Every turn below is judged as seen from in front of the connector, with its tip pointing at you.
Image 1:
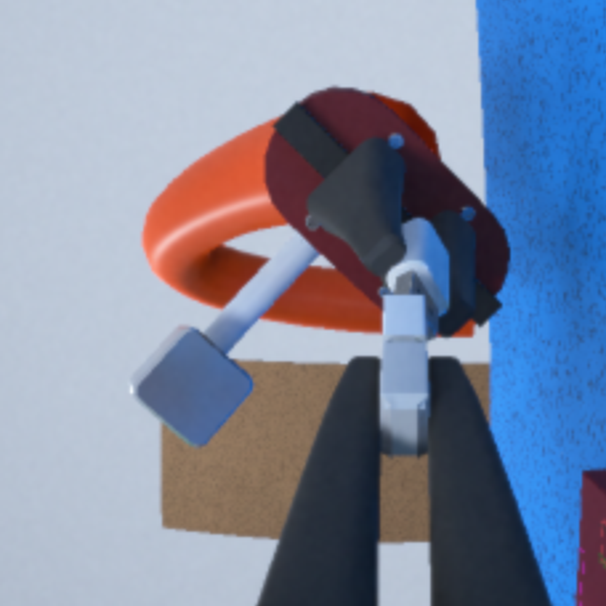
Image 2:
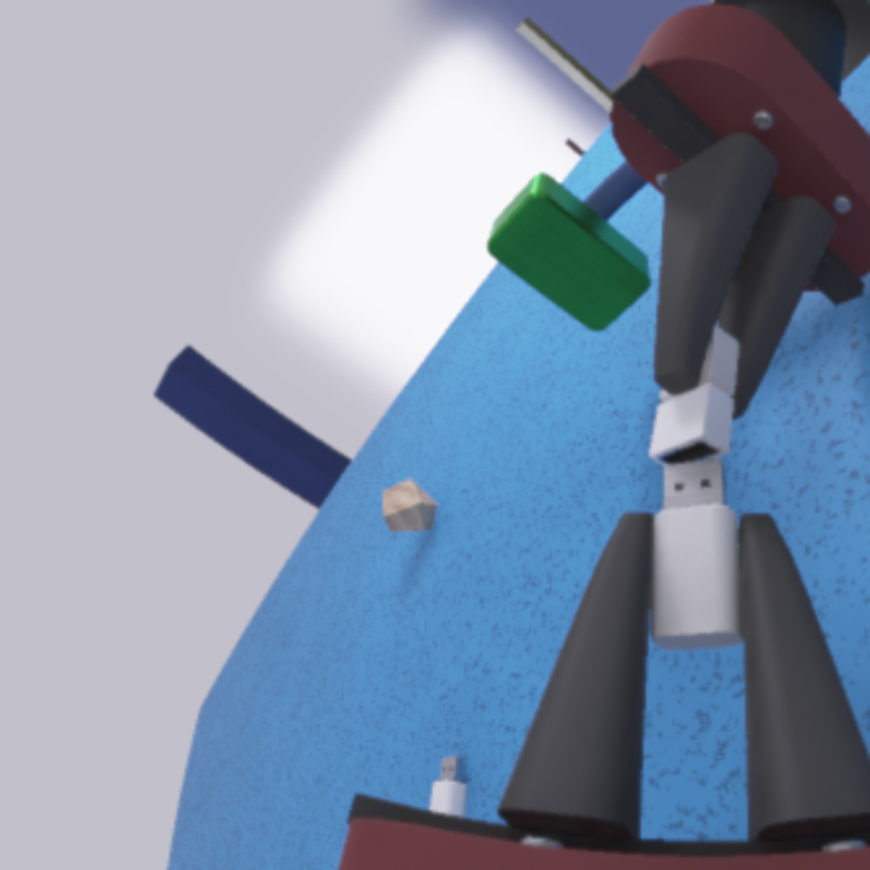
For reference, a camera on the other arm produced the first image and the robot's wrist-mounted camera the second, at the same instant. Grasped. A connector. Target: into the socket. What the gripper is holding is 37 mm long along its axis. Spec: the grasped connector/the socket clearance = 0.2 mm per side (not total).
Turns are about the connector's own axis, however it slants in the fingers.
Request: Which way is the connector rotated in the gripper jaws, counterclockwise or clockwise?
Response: clockwise

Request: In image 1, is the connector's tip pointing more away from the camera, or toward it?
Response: toward

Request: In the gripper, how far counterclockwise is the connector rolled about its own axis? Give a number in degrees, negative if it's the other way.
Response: -14
